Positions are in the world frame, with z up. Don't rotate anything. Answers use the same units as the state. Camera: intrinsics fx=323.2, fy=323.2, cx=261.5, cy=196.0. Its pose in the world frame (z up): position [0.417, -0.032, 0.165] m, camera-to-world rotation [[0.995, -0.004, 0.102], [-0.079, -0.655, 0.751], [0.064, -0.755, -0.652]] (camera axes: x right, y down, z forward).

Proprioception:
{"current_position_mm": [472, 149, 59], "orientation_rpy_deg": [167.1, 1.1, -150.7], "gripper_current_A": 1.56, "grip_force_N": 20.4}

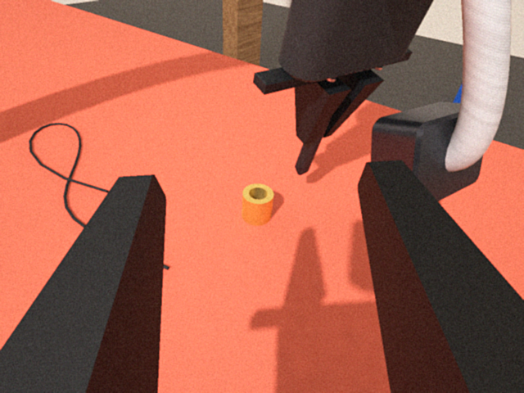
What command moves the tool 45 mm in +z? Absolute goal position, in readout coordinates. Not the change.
[472, 149, 104]

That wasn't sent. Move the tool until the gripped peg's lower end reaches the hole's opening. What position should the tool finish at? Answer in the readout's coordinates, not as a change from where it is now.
[440, 130, 56]
